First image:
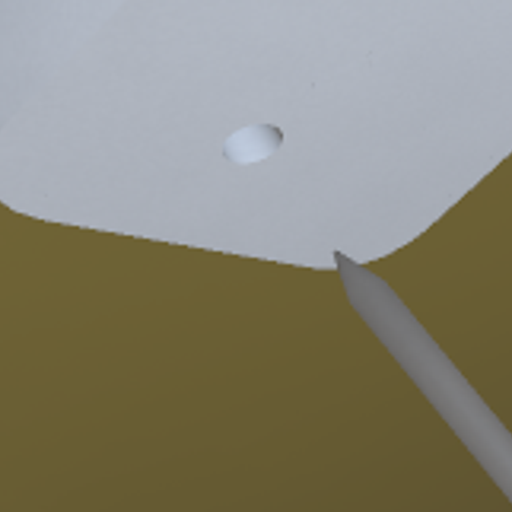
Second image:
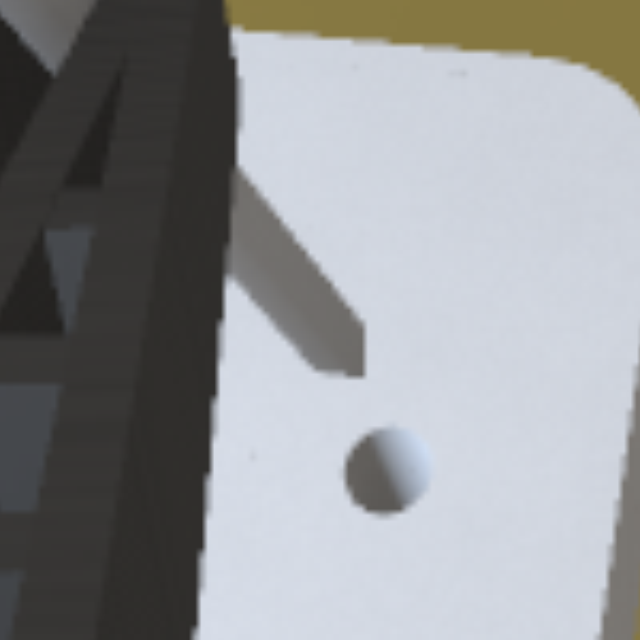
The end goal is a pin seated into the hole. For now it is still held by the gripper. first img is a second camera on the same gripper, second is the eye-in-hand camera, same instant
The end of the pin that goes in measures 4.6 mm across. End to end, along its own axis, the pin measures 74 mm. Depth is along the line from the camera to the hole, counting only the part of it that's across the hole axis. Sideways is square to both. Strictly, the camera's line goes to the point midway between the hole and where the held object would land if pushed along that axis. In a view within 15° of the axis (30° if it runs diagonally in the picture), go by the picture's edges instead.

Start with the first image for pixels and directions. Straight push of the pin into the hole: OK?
No. Swing the pin's tail end 5.4 degrees left and 4.8 degrees away from the camera, pivoting on its leading end. Move the pin 1.2 mm left and 1.6 mm towards the camera. Then push it straight in.
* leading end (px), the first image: [335, 252]
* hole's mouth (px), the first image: [252, 143]
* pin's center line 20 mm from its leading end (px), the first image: [434, 373]
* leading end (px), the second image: [360, 373]
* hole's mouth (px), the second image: [388, 470]
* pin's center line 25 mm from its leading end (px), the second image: [253, 244]
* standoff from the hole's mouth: 16.1 mm
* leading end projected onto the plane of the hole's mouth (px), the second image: [391, 444]
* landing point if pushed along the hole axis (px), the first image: [267, 147]
